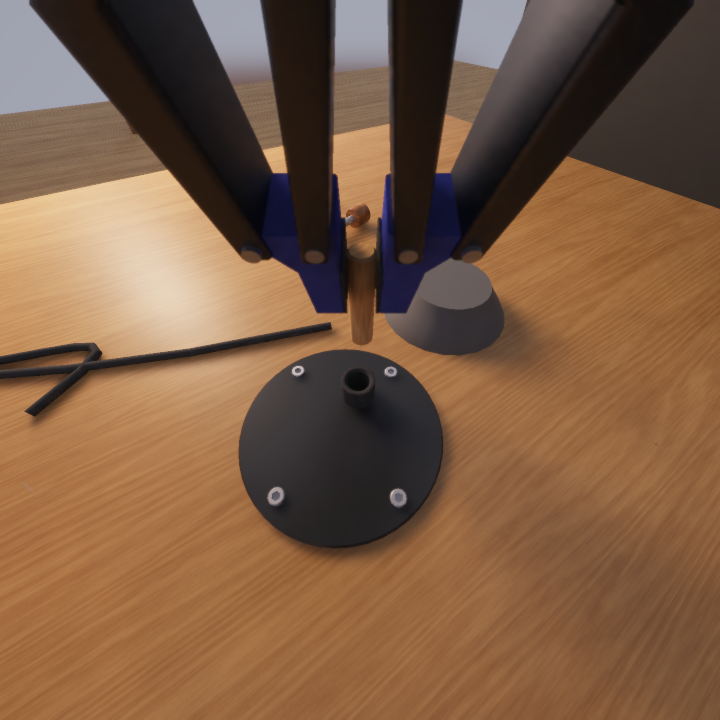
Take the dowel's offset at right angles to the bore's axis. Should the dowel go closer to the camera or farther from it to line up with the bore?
Closer
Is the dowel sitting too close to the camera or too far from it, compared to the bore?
Too far
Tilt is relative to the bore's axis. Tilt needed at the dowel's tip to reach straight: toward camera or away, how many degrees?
Toward, 3.8°
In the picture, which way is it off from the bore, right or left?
right
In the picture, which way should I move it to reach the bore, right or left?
left
